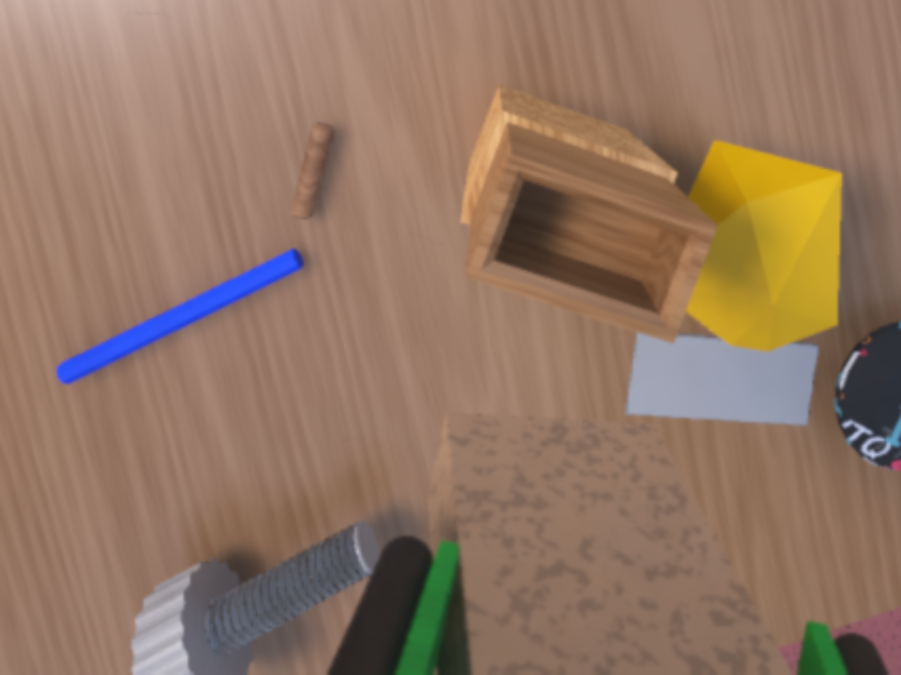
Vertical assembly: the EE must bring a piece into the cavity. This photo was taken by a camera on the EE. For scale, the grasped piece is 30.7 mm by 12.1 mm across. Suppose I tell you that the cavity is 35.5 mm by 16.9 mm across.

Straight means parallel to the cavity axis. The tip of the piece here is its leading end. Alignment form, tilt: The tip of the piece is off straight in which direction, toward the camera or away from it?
The tip is off straight by 5° toward the camera.
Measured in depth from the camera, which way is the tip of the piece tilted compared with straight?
Toward the camera
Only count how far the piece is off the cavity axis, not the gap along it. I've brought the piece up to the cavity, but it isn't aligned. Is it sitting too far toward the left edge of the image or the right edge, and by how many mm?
The left edge, 16.2 mm
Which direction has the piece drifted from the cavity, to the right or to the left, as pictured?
It has drifted to the left.
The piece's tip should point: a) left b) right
b
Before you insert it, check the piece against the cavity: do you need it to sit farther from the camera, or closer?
Closer
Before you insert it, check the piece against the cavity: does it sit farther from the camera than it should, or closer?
Farther
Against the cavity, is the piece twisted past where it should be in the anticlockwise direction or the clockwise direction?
anticlockwise
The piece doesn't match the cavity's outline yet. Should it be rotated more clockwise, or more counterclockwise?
It should be rotated more clockwise.
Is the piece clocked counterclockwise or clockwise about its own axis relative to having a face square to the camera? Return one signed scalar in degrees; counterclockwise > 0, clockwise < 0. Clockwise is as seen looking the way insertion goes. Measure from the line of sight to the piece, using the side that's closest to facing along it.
-27
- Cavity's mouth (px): [594, 250]
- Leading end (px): [545, 457]
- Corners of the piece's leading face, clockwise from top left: [446, 410], [653, 423], [636, 501], [428, 495]
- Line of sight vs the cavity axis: 20°
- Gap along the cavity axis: 39.4 mm
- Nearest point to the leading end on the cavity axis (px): [632, 338]
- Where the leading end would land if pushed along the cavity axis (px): [530, 337]
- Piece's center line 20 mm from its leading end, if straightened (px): [557, 561]
